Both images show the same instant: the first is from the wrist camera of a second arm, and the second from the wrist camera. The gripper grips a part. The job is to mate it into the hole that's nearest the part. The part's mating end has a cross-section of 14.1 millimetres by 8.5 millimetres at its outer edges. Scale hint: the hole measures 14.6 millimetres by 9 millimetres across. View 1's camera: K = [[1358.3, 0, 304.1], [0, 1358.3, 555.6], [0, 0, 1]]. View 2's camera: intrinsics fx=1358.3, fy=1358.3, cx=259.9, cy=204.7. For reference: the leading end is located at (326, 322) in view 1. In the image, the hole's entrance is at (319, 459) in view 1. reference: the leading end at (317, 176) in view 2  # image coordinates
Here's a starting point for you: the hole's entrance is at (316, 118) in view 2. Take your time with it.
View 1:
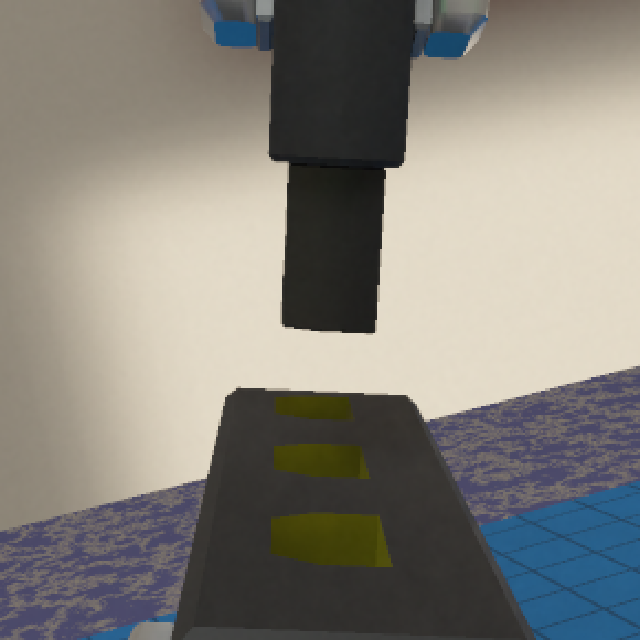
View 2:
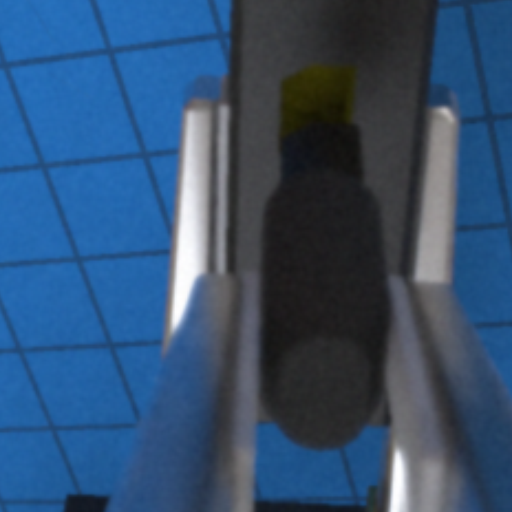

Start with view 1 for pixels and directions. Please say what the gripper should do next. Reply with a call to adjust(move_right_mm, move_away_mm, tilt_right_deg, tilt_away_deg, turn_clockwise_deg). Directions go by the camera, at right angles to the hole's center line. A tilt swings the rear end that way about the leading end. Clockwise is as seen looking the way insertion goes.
adjust(0.0, 0.0, 0, 0, 0)
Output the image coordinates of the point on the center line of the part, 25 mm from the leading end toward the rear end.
(341, 42)
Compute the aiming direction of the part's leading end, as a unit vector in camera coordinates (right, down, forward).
[-0.05, 0.96, 0.29]
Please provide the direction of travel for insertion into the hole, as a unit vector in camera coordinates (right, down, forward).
[-0.05, 0.96, 0.29]
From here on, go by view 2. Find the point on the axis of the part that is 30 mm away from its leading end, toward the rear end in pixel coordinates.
(322, 343)
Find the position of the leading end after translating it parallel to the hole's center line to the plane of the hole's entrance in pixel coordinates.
(316, 118)
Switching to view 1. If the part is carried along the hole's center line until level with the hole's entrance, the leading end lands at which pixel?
(319, 459)
